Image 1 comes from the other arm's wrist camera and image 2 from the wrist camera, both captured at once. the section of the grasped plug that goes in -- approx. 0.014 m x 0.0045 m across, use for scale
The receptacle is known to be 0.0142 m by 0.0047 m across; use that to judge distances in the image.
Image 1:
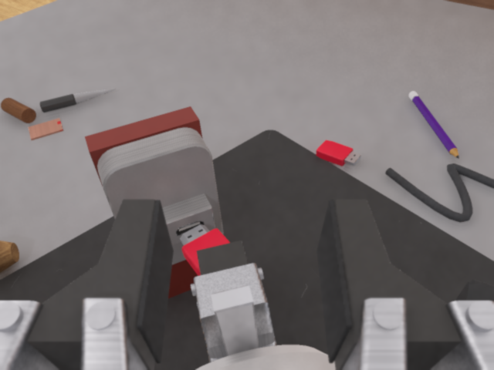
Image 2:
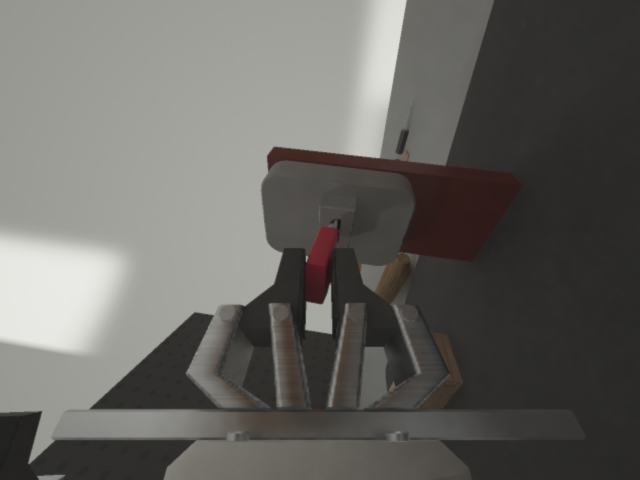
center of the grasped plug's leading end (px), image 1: (192, 232)
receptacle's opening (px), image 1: (190, 227)
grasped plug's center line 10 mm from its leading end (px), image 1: (201, 243)
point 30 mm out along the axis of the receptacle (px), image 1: (210, 270)
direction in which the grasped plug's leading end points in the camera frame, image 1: [-0.53, -0.48, 0.70]
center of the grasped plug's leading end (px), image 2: (331, 236)
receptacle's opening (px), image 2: (334, 230)
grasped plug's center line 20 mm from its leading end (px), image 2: (323, 260)
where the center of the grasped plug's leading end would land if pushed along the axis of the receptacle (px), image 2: (332, 230)
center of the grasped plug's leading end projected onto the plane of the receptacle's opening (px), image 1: (189, 226)
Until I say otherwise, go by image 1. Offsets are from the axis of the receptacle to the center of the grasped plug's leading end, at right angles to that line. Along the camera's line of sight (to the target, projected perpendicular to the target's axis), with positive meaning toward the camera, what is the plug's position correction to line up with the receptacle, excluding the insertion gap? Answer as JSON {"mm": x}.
{"mm": -1.0}
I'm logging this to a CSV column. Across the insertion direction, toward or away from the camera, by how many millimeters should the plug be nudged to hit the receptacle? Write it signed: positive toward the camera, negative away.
-1.0
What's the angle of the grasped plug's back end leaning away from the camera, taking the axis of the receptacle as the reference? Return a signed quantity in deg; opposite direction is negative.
-3
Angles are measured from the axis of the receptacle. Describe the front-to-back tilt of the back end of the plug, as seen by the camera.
Leaning toward the camera
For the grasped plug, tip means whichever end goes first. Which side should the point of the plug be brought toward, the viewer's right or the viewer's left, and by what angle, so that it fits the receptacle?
The viewer's right, 10°
